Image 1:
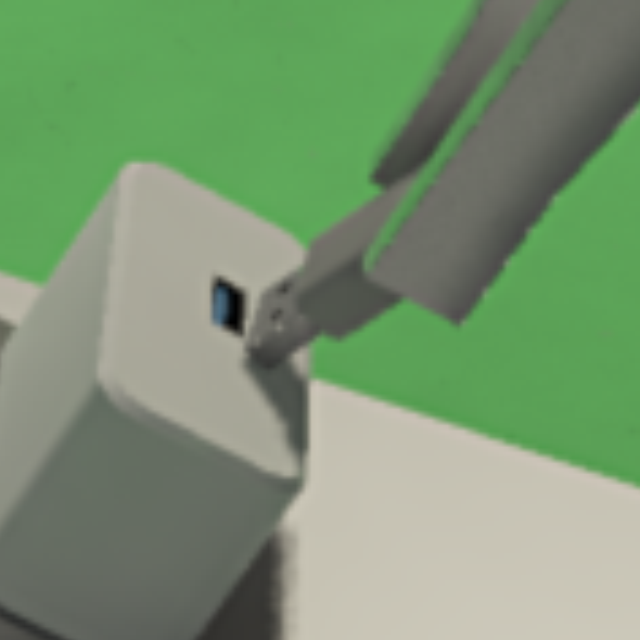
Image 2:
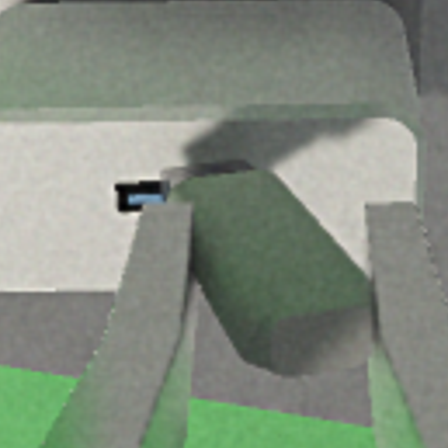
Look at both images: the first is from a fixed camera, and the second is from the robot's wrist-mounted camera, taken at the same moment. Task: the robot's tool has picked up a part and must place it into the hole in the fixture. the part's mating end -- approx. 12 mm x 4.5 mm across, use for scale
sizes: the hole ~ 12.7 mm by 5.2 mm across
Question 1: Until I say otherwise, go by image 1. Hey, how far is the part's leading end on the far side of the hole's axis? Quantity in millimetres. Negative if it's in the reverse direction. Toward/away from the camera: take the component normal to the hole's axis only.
-5
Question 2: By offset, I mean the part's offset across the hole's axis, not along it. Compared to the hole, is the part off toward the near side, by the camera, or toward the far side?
Toward the near side, 5 mm.
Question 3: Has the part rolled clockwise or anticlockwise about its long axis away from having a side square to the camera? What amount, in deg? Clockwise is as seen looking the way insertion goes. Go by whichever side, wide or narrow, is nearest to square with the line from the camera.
Can't tell exactly from this view: somewhere between 16.0 deg anticlockwise and 44.0 deg anticlockwise. A closer look or another angle would help.
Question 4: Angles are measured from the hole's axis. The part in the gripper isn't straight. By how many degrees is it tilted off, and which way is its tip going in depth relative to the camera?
12.1°, tip away from the camera
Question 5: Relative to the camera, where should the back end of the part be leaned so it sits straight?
Away from the camera
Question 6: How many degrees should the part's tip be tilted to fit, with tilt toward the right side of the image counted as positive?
17.1°
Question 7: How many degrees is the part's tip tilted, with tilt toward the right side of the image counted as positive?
-17.1°
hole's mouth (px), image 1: (228, 306)
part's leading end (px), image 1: (263, 332)
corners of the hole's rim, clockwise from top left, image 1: (213, 273), (247, 291), (244, 339), (210, 321)
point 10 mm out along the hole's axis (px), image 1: (267, 249)
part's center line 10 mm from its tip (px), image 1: (315, 297)
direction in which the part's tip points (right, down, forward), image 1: [-0.67, 0.44, 0.60]
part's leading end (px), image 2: (204, 178)
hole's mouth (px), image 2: (161, 196)
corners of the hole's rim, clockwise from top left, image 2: (114, 181), (206, 180), (208, 211), (117, 212)
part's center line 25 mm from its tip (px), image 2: (251, 243)
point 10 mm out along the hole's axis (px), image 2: (156, 238)
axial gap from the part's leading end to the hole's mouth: 2 mm
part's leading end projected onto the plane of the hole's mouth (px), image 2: (204, 170)
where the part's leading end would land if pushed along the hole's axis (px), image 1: (254, 344)
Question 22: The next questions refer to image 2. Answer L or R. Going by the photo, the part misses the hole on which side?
R
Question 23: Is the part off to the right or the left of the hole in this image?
The right
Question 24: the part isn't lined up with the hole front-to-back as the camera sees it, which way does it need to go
back, away from the camera
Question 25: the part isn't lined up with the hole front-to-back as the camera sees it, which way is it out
forward, toward the camera
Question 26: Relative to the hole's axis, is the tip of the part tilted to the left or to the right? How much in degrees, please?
left, 13.7 deg
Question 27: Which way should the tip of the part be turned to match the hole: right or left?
Right
